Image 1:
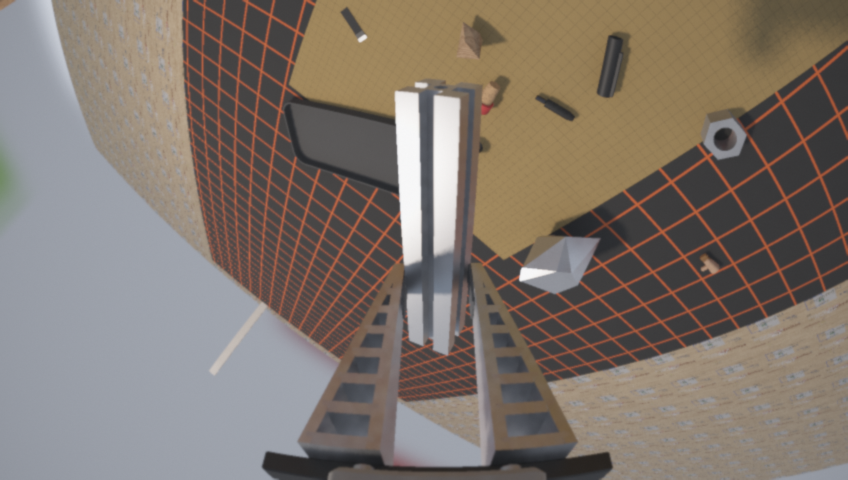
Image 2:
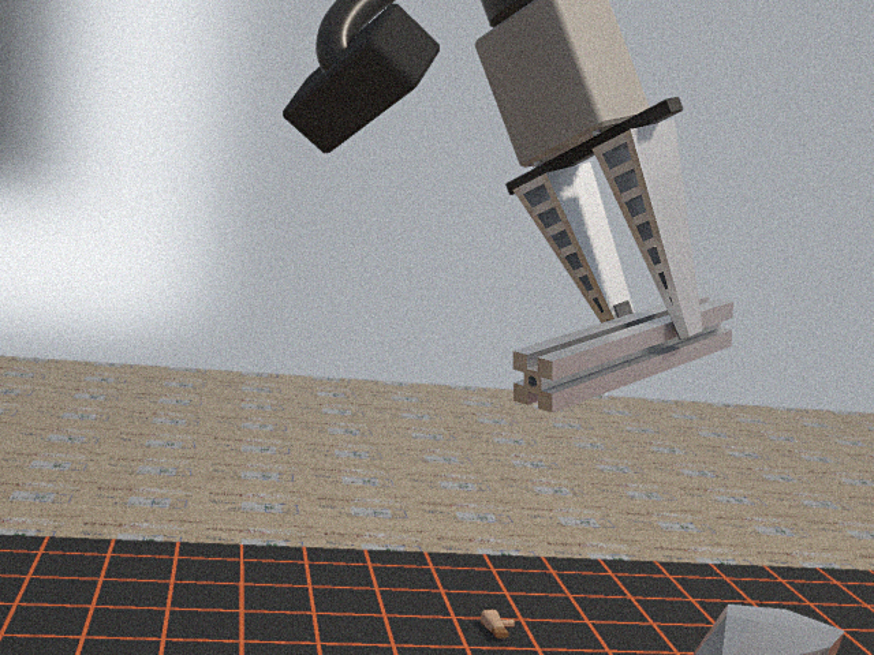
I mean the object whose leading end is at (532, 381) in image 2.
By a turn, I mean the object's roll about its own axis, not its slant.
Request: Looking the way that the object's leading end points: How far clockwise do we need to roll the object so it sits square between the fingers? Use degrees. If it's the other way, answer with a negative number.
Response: 25
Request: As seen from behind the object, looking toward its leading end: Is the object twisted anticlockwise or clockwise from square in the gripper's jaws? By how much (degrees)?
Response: anticlockwise, 25 deg
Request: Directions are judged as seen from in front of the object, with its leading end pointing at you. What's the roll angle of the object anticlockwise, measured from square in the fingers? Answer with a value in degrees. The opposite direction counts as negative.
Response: -25
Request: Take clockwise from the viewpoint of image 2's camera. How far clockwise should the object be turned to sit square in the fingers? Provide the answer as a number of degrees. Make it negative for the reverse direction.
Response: -25
